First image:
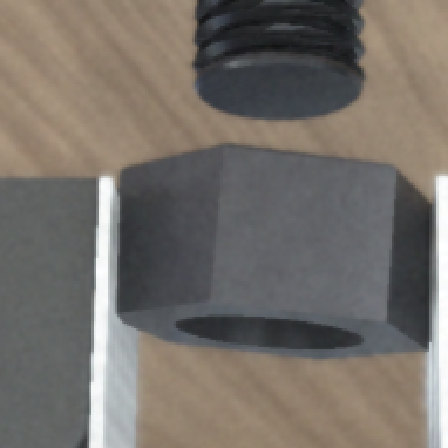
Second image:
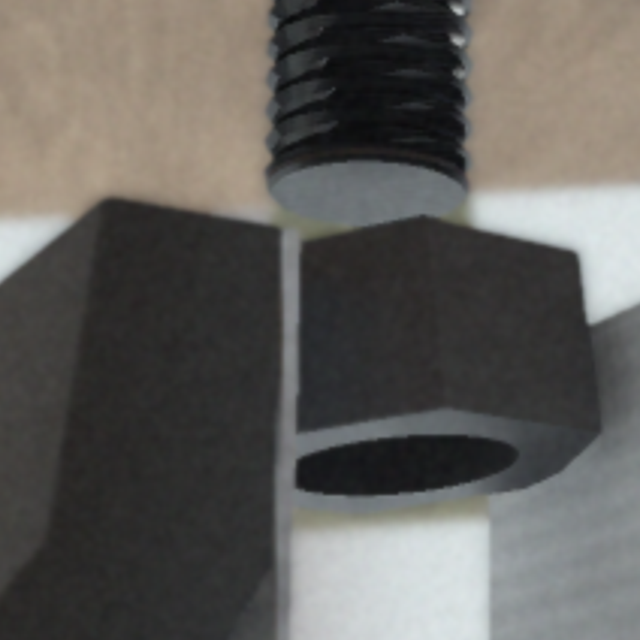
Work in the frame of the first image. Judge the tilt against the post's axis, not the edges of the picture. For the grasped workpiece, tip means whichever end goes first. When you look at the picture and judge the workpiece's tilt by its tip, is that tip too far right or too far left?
The tip is too far right.
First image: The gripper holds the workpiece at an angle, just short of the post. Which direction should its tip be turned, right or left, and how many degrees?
Left, 4 degrees
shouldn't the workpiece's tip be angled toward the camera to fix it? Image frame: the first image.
no
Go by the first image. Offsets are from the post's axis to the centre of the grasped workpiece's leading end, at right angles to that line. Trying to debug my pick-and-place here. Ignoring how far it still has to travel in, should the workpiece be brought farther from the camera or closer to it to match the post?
Closer
